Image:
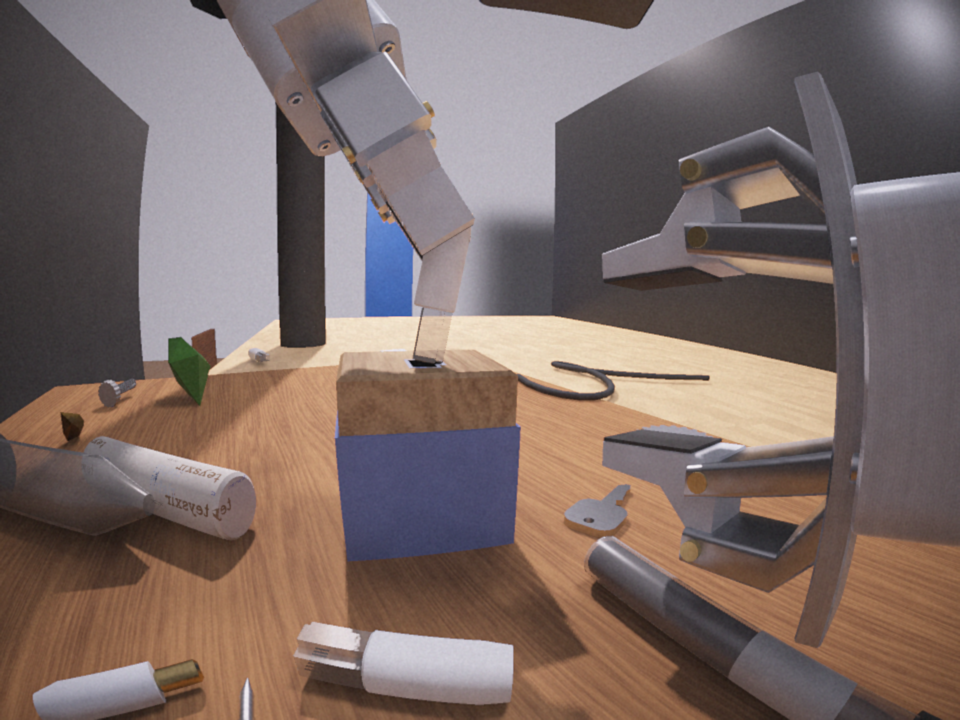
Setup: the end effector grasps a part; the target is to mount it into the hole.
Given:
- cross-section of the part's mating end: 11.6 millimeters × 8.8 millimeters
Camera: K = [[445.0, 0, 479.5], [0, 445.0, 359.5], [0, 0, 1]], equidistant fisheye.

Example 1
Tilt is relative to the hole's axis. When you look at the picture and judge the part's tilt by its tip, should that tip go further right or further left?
The tip should go further right.

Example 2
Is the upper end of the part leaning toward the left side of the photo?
No

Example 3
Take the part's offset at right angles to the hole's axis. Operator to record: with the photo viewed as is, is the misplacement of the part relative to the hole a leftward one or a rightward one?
Rightward

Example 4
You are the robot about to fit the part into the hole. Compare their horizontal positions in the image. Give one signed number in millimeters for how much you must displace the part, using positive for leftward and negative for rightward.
+1 mm

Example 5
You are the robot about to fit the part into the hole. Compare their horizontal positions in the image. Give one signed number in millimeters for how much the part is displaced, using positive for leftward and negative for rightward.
-1 mm

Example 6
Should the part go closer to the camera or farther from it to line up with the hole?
Farther
